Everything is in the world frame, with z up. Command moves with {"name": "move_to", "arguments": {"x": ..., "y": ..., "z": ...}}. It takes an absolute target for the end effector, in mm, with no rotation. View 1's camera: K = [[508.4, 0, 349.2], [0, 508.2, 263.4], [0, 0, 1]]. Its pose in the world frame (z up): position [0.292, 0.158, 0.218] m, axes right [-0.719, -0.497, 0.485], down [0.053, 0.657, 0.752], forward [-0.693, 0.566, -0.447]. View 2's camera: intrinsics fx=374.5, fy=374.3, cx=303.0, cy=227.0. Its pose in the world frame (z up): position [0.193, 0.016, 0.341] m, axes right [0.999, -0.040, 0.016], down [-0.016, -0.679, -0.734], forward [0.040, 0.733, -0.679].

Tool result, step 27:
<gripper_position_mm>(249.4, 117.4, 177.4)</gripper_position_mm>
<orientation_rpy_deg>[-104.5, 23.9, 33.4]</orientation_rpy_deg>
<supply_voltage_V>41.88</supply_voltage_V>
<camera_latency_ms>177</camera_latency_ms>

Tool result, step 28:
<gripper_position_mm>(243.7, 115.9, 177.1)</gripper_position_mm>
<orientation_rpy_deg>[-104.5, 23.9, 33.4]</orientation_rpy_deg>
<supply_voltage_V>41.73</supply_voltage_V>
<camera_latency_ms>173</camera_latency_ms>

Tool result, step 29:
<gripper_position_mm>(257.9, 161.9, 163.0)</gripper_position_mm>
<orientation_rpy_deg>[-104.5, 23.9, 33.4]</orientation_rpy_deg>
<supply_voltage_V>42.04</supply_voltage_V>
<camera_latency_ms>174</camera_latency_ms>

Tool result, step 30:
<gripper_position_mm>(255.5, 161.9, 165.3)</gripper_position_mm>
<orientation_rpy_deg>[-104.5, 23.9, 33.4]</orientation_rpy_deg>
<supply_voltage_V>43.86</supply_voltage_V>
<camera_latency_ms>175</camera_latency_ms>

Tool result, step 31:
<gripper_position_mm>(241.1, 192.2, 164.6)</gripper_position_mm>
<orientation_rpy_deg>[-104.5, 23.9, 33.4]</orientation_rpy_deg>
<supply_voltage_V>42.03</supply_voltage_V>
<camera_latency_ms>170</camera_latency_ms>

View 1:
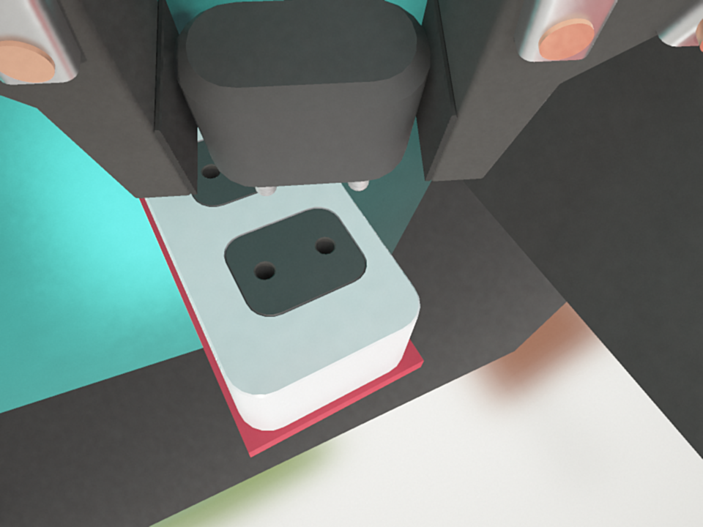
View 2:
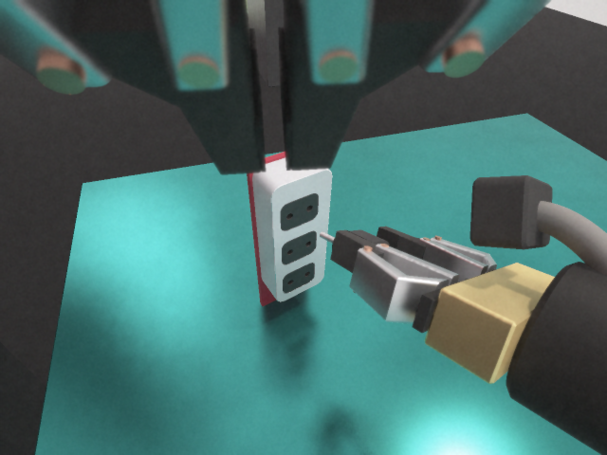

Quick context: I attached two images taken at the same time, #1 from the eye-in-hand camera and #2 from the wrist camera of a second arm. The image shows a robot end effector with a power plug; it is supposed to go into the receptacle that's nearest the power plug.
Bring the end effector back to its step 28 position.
{"name": "move_to", "arguments": {"x": 243.7, "y": 115.9, "z": 177.1}}
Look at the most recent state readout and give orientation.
[-104.5, 23.9, 33.4]
